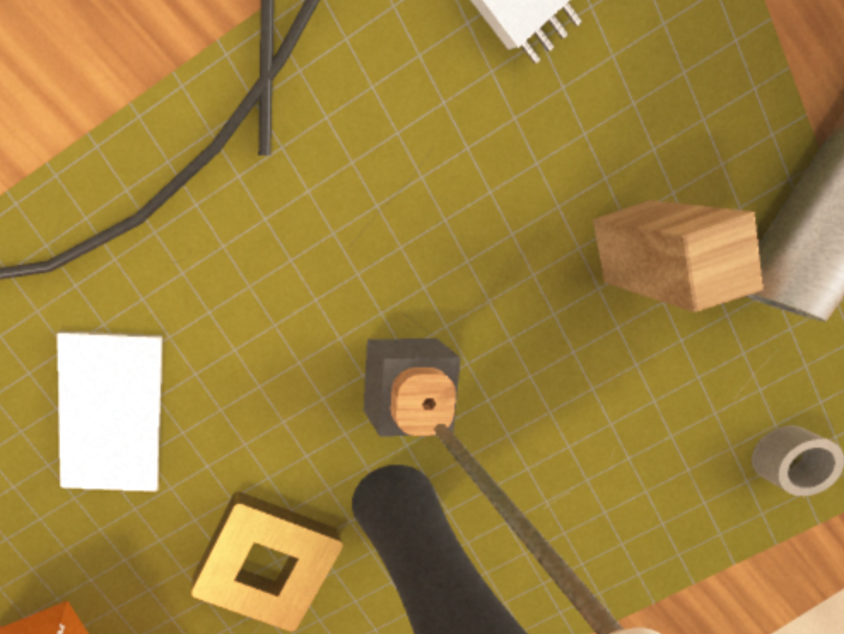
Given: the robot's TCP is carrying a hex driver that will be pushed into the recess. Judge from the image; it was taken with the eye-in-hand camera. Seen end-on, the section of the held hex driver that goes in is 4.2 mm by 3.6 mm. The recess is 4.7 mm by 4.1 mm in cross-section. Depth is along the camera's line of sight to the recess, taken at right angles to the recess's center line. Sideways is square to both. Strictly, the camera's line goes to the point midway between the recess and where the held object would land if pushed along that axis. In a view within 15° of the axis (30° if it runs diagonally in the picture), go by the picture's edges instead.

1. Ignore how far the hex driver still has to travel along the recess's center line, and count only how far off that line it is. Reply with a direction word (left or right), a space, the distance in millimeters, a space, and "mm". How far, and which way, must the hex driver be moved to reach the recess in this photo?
right 2.4 mm
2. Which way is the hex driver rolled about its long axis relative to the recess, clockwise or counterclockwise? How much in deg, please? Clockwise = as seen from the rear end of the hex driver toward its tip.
Unclear from this view: probably between 11° clockwise and 22° counterclockwise. A closer look or another angle would help.
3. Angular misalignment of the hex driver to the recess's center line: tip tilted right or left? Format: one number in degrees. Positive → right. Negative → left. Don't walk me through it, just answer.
0
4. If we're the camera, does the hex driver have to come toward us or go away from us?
toward us
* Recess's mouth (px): (429, 404)
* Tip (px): (440, 428)
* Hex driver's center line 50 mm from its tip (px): (521, 526)
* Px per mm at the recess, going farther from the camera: 2.9
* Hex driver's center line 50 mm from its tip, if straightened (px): (523, 527)
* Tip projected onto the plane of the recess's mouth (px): (428, 414)
